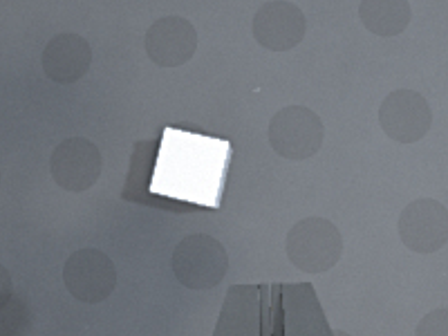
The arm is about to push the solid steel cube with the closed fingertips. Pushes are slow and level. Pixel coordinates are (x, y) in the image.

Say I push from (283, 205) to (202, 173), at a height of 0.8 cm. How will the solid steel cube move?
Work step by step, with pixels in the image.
In the image, it goes mostly left.
The center of mass is at (192, 169).
The push's line passes through the center of mass.
Pushing left, through the center of mass, slides it with almost no turn.
Answer: It slides along with almost no turn.
